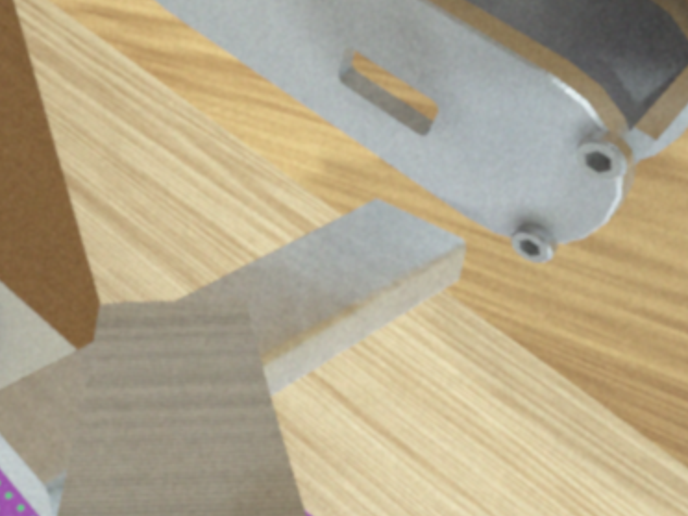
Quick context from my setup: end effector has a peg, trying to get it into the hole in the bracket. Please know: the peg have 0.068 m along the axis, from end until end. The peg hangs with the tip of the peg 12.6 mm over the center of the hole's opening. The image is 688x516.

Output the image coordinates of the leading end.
(414, 239)
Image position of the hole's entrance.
(386, 92)
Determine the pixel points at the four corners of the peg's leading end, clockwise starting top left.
(372, 196), (467, 240), (457, 284), (366, 237)
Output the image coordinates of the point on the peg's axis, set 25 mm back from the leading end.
(292, 307)
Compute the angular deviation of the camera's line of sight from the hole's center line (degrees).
51.5
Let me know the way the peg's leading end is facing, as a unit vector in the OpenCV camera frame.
[0.80, -0.40, 0.46]
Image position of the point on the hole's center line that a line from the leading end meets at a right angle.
(332, 143)
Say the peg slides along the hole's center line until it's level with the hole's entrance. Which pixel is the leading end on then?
(464, 186)
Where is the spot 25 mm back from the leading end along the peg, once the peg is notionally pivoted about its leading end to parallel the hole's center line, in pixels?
(304, 354)
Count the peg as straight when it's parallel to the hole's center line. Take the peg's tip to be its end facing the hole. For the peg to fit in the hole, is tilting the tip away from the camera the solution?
No
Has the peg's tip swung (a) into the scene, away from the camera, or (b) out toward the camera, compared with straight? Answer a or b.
a
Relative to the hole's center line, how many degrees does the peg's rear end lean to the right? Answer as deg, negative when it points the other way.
-13.5
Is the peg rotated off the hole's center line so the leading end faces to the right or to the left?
Right
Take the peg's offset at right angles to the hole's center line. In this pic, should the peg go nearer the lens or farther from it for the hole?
Nearer
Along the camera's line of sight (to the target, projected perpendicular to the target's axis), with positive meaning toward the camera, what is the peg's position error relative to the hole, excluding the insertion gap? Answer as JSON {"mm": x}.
{"mm": -4}
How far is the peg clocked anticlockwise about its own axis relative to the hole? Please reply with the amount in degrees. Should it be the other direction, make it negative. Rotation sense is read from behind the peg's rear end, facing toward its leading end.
21.1
